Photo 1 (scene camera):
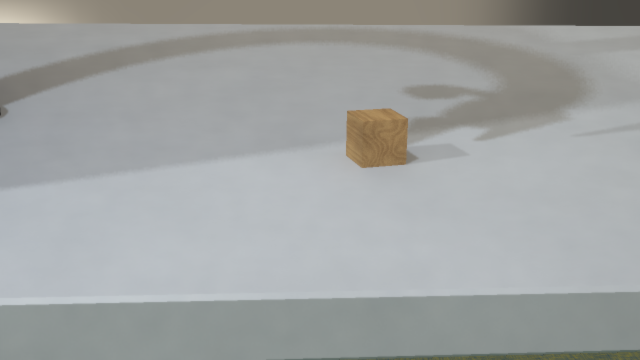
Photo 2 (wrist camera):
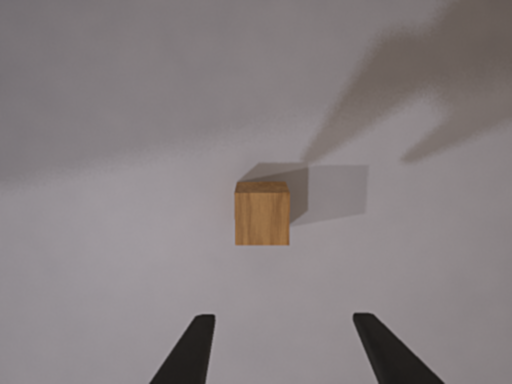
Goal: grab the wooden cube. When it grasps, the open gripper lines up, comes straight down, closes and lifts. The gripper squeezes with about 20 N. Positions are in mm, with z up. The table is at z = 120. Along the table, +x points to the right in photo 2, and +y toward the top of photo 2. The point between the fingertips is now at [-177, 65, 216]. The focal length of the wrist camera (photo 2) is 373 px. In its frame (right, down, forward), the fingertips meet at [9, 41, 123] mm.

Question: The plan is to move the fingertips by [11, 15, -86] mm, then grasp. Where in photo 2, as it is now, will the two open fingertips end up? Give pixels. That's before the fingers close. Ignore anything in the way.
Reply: [250, 206] and [333, 205]

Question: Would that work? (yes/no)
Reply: no
